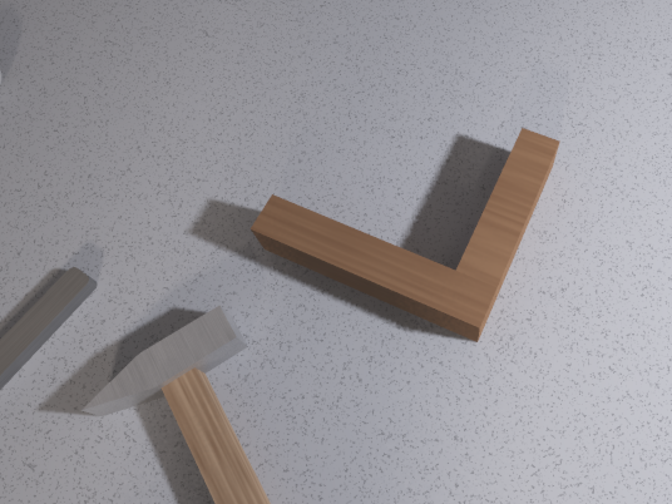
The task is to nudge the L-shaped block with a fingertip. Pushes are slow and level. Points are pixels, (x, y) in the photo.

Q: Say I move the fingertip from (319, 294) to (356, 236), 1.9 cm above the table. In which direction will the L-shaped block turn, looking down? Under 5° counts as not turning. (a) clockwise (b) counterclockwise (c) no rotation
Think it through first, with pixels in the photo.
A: In the photo, it goes mostly up.
The center of mass is at (430, 244).
The push's line passes left of the center of mass.
Pushing up, left of the center of mass, turns it clockwise.
Answer: a
